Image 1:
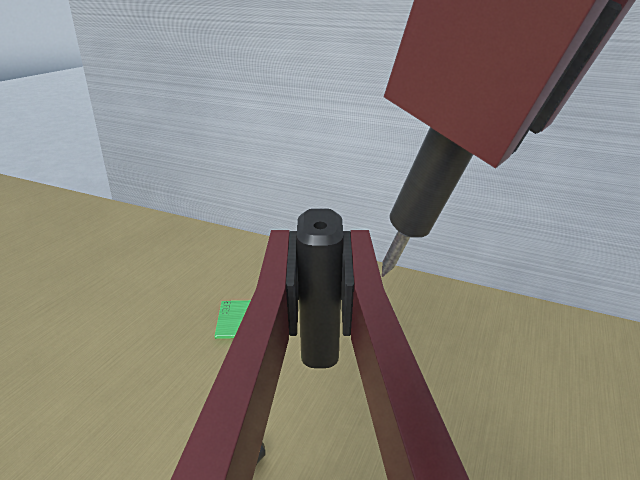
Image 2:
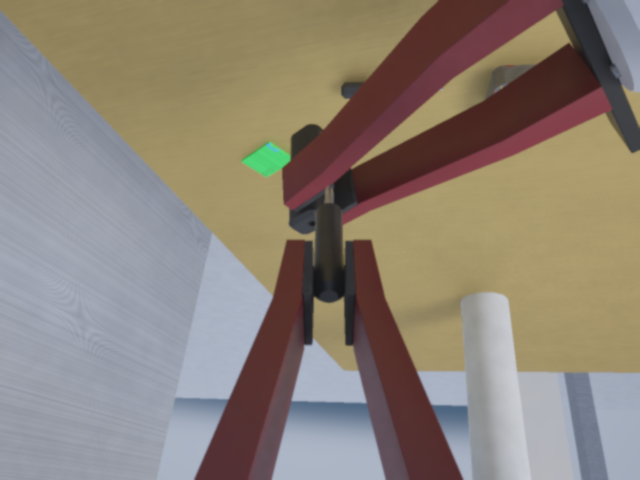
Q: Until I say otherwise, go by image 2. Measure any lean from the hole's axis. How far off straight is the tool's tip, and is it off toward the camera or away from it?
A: 16°, away from the camera
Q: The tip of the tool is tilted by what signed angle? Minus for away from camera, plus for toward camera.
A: -16°
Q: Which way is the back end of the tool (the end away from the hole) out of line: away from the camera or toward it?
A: Toward it
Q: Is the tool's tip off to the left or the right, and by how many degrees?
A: The right, 2°
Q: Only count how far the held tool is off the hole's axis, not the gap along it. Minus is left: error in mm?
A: 7.0 mm
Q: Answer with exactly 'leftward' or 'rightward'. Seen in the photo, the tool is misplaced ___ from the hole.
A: rightward
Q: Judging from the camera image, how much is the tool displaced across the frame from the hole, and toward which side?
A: 7.0 mm toward the right
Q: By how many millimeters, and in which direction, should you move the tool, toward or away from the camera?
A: 25.7 mm away from the camera
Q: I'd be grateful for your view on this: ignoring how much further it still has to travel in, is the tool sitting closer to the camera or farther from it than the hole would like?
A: closer
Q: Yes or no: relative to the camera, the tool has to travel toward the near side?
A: No
